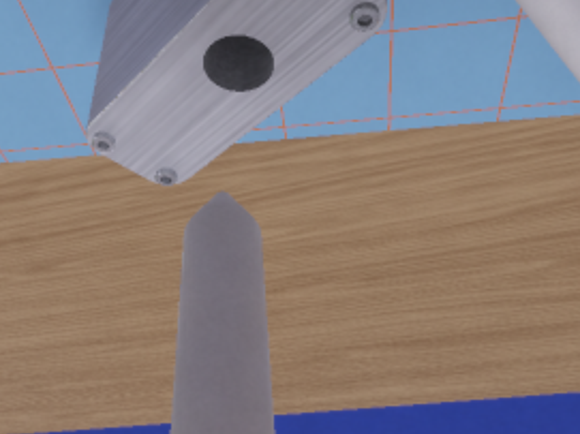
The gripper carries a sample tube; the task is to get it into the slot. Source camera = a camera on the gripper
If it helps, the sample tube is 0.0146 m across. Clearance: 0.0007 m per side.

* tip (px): (222, 199)
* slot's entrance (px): (238, 64)
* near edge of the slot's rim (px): (240, 35)
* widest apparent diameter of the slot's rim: 71 px
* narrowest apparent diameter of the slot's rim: 56 px
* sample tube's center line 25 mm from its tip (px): (222, 279)
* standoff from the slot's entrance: 37.4 mm
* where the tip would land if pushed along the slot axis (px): (232, 64)
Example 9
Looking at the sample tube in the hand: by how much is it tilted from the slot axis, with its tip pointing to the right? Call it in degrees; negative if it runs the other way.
-2
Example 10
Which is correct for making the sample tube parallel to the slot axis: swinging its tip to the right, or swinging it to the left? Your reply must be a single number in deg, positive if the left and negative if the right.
-2
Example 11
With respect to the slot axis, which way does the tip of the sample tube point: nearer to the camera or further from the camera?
further
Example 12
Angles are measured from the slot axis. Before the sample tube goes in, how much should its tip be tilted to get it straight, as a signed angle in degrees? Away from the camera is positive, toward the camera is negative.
-19°
